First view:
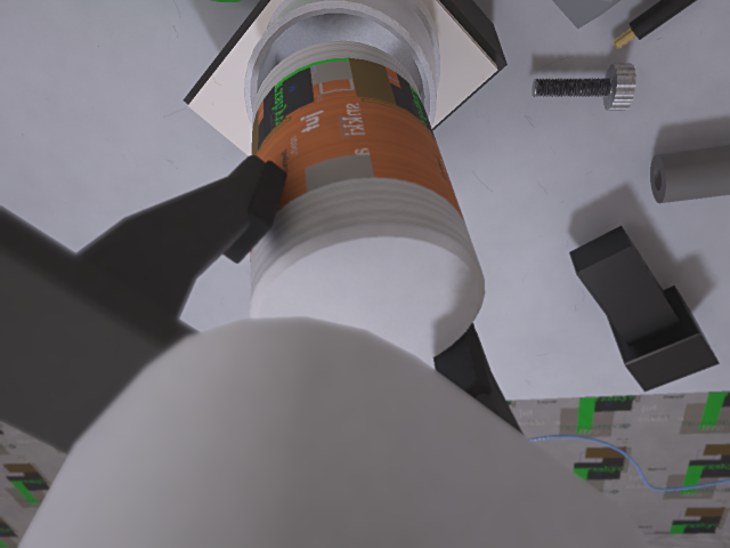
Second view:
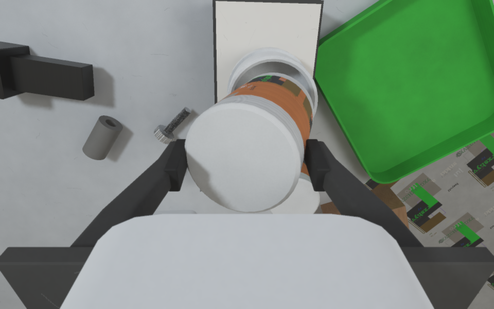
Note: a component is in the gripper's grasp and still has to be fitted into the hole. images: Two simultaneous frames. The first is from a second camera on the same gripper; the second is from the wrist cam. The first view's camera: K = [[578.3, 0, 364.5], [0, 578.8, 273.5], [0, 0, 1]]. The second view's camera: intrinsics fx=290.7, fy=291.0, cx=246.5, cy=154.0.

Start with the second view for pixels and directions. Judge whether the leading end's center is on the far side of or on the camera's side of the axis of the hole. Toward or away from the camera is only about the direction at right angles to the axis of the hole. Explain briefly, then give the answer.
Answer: The second view: leading end at (273, 112), hole at (272, 103)
The first view: leading end at (337, 119), hole at (339, 104)
Let g be the gap along the axis, d the offset away from the second view's camera, and s the offset to the right in the second view
s ≈ -0.8 mm
In the second view it looks 6.5 mm out along the axis: 0.26 g + 0.97 d + 0.01 s = 6.5
In the first view it looks 4.7 mm out along the axis: 0.38 g - 0.92 d - 0.1 s = 4.7
Solving: g = 17.2 mm, d = 2.1 mm
Answer: Far side
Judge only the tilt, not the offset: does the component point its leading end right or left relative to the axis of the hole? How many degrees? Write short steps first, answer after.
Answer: Leading end at (273, 112)
50 mm back along its center line: (256, 137)
If it were straight, that would be at (280, 137)
The difference has a component of 23.0 px left
At about 1.78 px/mm, that's 23.0 / 1.78 = 12.9 mm
Its back end leans asin(12.9 / 50) = 15° that way, so its leading end points right
Answer: Right, 15°
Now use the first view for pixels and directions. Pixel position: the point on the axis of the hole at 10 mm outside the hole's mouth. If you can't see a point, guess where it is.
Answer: (336, 115)
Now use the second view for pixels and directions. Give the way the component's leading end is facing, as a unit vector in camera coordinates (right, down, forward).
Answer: [0.27, -0.41, 0.87]
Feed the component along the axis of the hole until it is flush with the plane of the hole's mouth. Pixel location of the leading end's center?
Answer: (271, 106)
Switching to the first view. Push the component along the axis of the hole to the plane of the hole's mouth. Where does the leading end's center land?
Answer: (343, 100)
